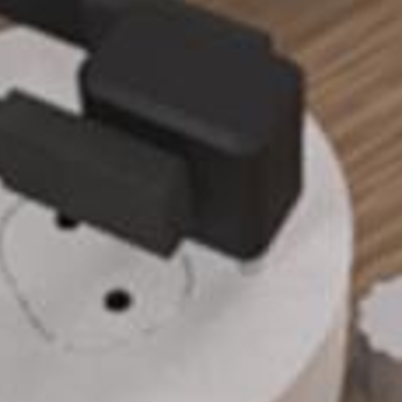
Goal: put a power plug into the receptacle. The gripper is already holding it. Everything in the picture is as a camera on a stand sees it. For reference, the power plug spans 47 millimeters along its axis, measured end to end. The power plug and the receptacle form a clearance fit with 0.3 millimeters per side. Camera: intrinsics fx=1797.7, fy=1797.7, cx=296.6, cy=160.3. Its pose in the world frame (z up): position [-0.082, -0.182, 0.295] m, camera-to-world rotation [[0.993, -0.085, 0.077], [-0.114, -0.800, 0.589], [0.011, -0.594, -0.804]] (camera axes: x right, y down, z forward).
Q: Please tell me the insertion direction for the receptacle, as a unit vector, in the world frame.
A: [0.00, 0.00, -1.00]
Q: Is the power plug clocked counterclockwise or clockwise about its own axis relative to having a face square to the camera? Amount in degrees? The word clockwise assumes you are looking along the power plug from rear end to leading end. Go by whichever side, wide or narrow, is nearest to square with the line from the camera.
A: Clockwise, 31.4°
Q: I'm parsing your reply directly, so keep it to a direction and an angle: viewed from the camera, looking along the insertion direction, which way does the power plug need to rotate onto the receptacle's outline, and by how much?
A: clockwise 33.4°
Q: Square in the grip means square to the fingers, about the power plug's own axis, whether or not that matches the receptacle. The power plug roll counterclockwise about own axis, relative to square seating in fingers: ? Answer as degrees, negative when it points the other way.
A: 0.0
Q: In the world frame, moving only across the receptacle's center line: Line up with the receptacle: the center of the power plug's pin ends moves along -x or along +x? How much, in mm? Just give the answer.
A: -x, 18.4 mm
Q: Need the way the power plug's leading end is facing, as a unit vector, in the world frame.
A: [0.00, 0.00, -1.00]
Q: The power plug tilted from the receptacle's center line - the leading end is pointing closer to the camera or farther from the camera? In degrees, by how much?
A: 0.0°
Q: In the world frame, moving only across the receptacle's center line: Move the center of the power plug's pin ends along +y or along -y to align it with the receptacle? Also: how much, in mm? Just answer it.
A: +y, 0.3 mm
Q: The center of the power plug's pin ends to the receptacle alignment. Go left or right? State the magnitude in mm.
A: Left, 18.4 mm
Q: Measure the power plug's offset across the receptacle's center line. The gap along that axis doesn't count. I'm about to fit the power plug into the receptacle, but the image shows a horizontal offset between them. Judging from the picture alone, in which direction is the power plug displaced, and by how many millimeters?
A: Right, 18.4 mm.
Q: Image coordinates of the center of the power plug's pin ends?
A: (200, 245)
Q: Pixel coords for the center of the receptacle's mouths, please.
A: (92, 259)
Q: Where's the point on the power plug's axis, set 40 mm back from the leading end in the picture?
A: (192, 98)
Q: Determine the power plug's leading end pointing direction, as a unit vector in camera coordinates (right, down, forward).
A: [-0.01, 0.59, 0.80]
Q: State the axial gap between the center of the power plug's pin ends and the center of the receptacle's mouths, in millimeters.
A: 2.0 mm
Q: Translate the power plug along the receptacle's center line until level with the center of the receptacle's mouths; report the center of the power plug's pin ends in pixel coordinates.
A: (201, 251)
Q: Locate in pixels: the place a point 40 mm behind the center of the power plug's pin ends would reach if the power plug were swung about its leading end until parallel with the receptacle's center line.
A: (192, 98)
